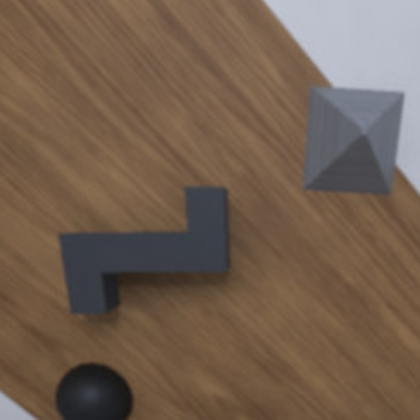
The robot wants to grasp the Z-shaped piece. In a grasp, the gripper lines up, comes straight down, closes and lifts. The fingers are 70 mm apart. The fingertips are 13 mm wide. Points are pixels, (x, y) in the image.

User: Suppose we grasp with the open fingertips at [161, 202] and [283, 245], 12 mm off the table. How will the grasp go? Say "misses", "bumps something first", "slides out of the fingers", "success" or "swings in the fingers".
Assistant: success
